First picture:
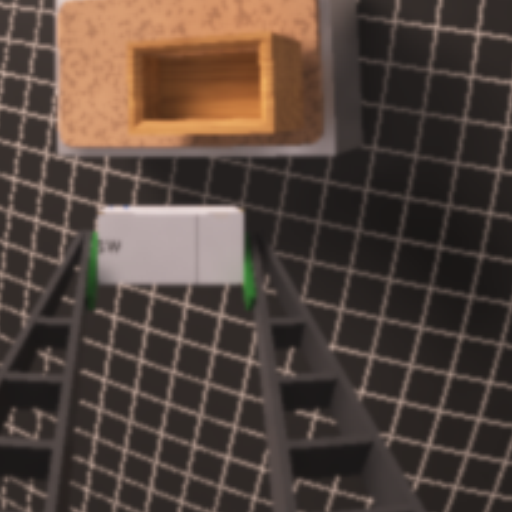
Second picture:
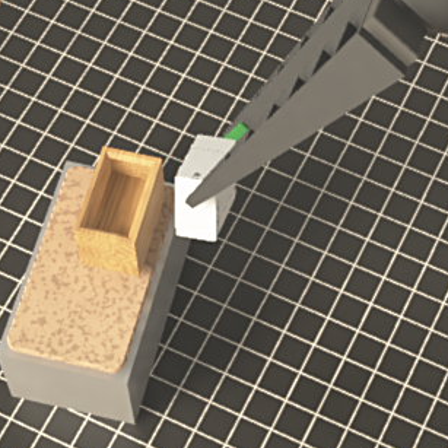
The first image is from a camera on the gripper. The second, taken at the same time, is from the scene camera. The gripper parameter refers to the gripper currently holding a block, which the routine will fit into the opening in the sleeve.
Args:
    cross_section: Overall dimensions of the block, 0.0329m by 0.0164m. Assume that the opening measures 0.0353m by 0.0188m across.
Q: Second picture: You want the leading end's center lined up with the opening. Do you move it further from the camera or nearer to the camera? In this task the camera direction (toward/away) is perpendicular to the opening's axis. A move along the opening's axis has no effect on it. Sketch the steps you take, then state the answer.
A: The second picture: leading end at (206, 215), opening at (118, 194)
The first picture: leading end at (170, 237), opening at (196, 85)
Let g be the gap along the axis, d the offset away from the second picture's camera, and s the offset to the right in the second picture
s ≈ 35.8 mm
In the second picture it looks -14.5 mm out along the axis: 0.5 g + 0.86 d - 0.05 s = -14.5
In the first picture it looks 3.8 mm out along the axis: 0.39 g - 0.82 d - 0.42 s = 3.8
Solving: g = 7.7 mm, d = -19.3 mm
=> further
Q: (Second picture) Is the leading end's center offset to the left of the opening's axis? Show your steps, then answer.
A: Leading end at (206, 215), opening at (118, 194)
Gap along the axis ≈ 7.8 mm
Pushed straight in, it lands at (206, 224)
Its miss has a component of 84.7 px to the right
Scale that way ≈ 2.37 px/mm
Offset = 84.7 / 2.37 = 35.7 mm
=> no
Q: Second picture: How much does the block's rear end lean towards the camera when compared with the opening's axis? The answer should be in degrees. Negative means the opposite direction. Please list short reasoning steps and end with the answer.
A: If it were straight, the block would be seen about 29° from end-on
It's seen about 55° from end-on
Its rear end leans 55 - 29 = 26° further from the camera, so its leading end points nearer to the camera
=> -26
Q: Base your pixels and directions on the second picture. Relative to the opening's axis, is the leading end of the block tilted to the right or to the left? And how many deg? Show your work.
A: Leading end at (206, 215)
20 mm back along its center line: (206, 175)
If it were straight, that would be at (204, 191)
The difference has a component of 3.6 px to the right
At about 2.46 px/mm, that's 3.6 / 2.46 = 1.5 mm
Its rear end leans asin(1.5 / 20) = 4° that way, so its leading end points to the left
=> left, 4°
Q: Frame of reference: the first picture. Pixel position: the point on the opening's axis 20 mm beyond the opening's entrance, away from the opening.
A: (164, 82)
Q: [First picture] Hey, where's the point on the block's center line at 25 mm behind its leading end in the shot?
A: (170, 246)
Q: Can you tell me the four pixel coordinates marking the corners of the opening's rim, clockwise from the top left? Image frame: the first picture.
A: (138, 54), (257, 46), (259, 118), (139, 121)
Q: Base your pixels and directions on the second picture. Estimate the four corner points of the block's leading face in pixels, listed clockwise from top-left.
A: (198, 191), (235, 197), (215, 241), (176, 234)
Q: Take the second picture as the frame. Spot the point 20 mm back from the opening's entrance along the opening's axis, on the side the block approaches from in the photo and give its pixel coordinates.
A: (114, 170)
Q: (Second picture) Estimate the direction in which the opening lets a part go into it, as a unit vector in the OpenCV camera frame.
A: [-0.03, 0.48, 0.88]
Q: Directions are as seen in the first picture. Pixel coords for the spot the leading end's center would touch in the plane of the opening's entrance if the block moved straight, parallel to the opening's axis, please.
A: (182, 233)
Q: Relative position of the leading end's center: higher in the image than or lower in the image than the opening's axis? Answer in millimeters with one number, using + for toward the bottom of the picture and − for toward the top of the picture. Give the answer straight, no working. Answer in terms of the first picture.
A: 39.1
